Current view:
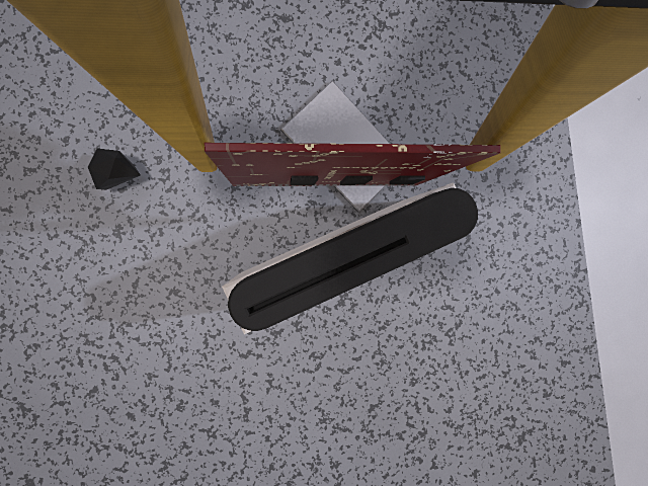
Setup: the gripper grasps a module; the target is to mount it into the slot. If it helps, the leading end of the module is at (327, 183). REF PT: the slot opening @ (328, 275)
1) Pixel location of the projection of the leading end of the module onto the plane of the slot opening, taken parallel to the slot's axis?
(324, 186)
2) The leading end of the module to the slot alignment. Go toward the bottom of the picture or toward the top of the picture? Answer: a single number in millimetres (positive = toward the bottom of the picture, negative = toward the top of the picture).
28.4
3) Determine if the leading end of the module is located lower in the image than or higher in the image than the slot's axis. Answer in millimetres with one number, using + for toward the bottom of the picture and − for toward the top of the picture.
-28.4
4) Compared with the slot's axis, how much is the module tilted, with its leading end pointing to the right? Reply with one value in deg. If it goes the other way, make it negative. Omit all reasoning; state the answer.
-1
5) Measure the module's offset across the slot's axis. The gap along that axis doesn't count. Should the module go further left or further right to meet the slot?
right
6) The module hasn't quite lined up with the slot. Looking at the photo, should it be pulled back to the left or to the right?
It should be pulled back to the right.
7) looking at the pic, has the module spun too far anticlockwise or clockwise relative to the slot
clockwise
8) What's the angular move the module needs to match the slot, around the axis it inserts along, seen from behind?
23 degrees counterclockwise
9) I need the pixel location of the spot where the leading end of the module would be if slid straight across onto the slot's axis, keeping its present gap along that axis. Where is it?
(331, 277)
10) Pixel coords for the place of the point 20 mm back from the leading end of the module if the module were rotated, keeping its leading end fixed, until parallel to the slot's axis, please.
(335, 172)
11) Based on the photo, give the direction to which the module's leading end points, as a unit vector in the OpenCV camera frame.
[-0.12, -0.04, 0.99]
